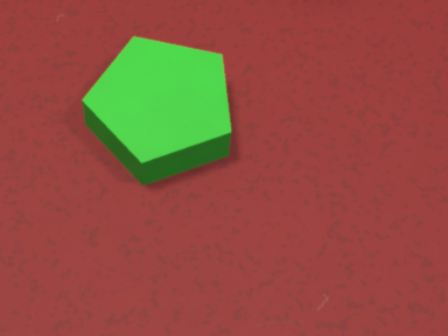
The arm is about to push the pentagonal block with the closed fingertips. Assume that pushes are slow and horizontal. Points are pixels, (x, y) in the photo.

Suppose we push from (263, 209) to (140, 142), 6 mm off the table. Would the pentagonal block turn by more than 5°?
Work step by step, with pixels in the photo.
In the photo, it goes mostly left.
The center of mass is at (162, 108). Projected to the push's height, it's at (162, 114).
The push's line passes below the center of mass.
Pushing left, below the center of mass, turns it clockwise.
Answer: Yes.
